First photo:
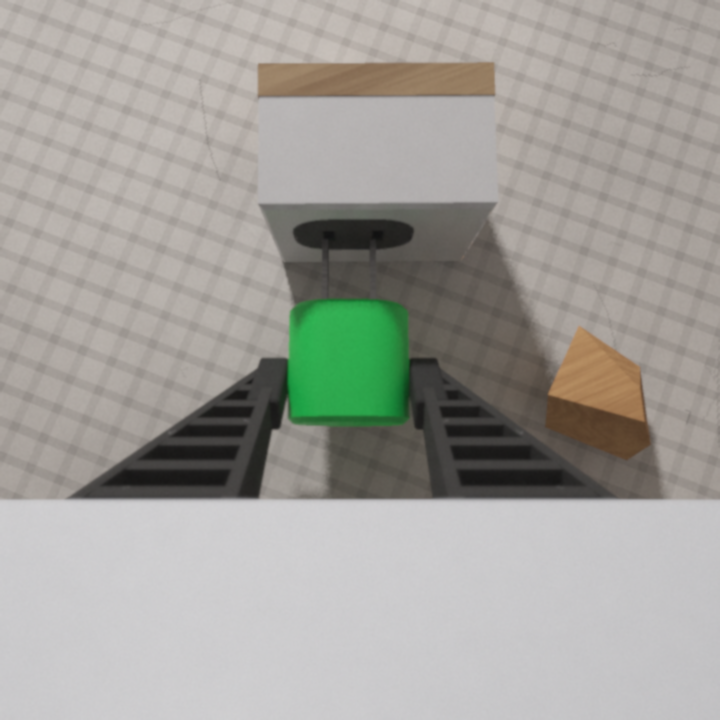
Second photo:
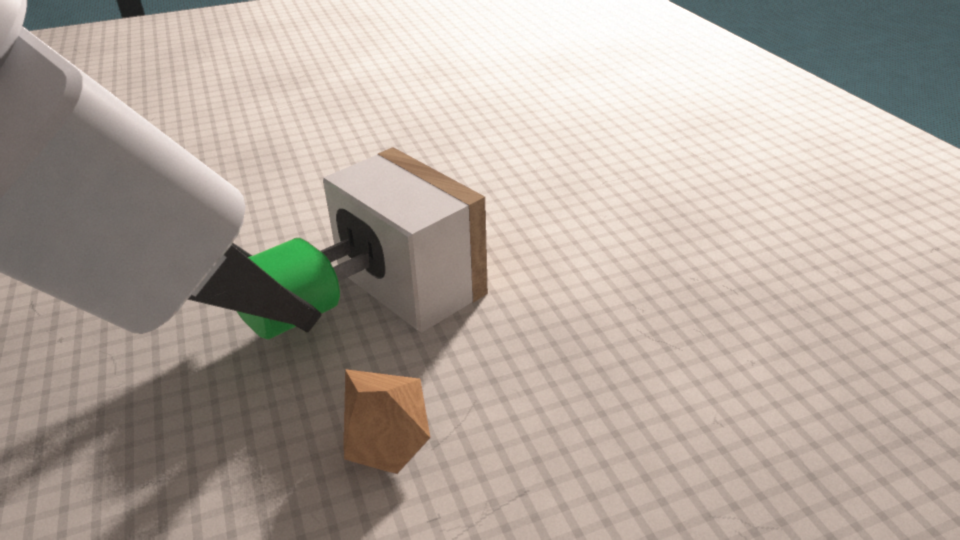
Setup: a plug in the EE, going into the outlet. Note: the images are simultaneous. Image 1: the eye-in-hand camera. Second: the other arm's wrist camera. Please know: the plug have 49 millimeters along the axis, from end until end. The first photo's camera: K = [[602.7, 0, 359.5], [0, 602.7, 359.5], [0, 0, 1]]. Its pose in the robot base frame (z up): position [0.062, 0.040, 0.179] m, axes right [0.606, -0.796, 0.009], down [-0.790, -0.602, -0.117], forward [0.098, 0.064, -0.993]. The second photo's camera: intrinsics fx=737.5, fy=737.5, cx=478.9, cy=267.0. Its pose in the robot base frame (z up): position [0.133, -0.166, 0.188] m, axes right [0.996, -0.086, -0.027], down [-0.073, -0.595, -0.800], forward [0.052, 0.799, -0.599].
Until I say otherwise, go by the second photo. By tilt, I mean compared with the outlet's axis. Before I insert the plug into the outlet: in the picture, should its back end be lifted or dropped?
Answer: Dropped
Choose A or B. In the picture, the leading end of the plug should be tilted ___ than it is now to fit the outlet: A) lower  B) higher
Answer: B
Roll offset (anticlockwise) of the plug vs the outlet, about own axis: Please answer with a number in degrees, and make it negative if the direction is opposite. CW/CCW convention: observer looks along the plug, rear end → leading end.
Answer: 0
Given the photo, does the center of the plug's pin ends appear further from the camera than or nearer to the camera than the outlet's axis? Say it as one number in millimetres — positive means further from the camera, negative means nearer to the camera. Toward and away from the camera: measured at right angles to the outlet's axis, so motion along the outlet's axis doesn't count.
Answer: +3.8
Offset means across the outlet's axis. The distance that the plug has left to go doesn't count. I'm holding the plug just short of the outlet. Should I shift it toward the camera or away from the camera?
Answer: I should shift it toward the camera.
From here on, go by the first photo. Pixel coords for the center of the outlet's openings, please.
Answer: (353, 235)
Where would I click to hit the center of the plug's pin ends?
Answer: (349, 242)
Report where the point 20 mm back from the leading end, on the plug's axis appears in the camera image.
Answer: (348, 314)
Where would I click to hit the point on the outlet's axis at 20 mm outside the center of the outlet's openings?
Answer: (354, 310)
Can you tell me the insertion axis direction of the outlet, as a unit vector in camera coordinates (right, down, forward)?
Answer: [-0.01, -0.99, 0.12]
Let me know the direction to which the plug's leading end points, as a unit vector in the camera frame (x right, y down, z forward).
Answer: [0.00, -0.99, 0.15]
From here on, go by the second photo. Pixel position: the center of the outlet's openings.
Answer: (360, 243)
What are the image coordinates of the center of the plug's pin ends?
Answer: (359, 252)
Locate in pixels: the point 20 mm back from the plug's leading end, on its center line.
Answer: (315, 272)
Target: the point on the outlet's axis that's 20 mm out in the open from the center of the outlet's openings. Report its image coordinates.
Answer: (316, 265)
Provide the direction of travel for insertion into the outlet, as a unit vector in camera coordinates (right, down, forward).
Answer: [0.73, -0.42, 0.53]
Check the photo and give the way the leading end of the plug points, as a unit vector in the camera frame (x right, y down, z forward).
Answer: [0.74, -0.39, 0.55]
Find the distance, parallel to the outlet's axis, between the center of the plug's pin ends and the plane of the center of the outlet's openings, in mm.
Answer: 0.3 mm
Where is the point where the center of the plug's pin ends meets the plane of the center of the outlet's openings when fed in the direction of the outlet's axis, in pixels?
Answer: (359, 252)
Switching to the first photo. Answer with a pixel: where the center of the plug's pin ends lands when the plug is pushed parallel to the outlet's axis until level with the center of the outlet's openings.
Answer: (349, 241)
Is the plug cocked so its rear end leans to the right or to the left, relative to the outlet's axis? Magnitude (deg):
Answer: left, 1°
